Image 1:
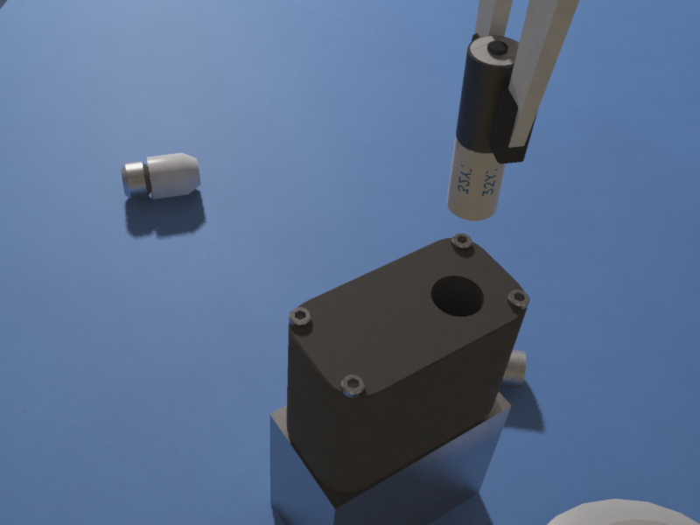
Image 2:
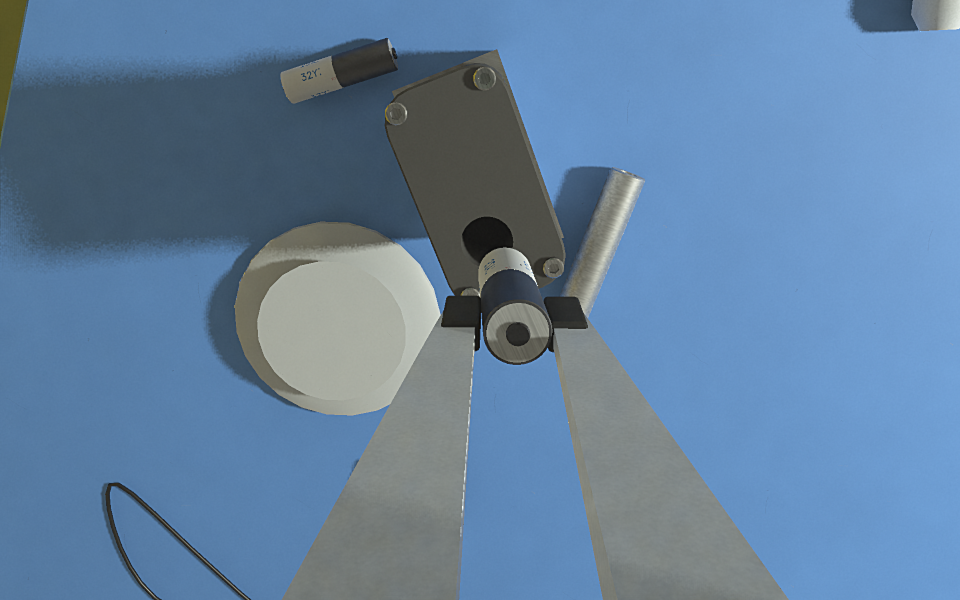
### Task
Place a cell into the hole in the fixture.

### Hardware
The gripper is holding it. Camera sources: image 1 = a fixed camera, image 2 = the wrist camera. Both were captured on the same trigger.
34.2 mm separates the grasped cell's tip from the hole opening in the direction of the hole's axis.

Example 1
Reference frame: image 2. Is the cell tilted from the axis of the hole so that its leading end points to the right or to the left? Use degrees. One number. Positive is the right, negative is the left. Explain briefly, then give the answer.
Leading end at (504, 273)
50 mm back along its center line: (517, 333)
If it were straight, that would be at (508, 341)
The difference has a component of 9.5 px to the right
At about 4.87 px/mm, that's 9.5 / 4.87 = 2.0 mm
Its rear end leans asin(2.0 / 50) = 2° that way, so its leading end points to the left
Answer: -2

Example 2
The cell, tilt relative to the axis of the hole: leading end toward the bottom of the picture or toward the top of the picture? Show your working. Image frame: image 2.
Leading end at (504, 273)
50 mm back along its center line: (517, 333)
If it were straight, that would be at (508, 341)
The difference has a component of 8.6 px toward the top of the picture
At about 4.54 px/mm, that's 8.6 / 4.54 = 1.9 mm
Its rear end leans asin(1.9 / 50) = 2° that way, so its leading end points toward the bottom of the picture
Answer: down

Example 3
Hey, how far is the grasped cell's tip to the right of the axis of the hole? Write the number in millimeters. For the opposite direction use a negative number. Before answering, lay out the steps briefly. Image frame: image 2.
Leading end at (504, 273), hole at (487, 242)
Gap along the axis ≈ 34.2 mm
Pushed straight in, it lands at (503, 242)
Its miss has a component of 16.0 px to the right
Scale that way ≈ 3.18 px/mm
Offset = 16.0 / 3.18 = 5.0 mm
Answer: 5.0
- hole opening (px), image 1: (457, 295)
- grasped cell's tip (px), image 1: (471, 204)
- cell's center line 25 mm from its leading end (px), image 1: (483, 133)
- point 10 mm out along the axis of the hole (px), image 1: (462, 274)
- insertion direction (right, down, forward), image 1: [-0.07, 0.67, 0.74]
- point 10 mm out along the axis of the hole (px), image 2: (486, 250)
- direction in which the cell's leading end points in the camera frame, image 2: [-0.02, -0.28, 0.96]
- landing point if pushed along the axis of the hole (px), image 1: (452, 283)

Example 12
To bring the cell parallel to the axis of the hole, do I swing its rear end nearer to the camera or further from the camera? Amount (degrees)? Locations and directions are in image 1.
1° nearer

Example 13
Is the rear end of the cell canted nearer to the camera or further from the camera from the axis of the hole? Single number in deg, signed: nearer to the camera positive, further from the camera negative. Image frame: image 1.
-1

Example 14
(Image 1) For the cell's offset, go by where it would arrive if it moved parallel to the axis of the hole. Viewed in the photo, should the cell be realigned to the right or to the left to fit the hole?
Right

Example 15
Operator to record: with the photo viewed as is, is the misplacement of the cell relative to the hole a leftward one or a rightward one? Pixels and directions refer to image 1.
Leftward

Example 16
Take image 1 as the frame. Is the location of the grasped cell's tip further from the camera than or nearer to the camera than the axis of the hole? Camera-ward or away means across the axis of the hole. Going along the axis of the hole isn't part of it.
further

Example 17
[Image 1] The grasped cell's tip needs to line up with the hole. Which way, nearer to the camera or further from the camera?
nearer
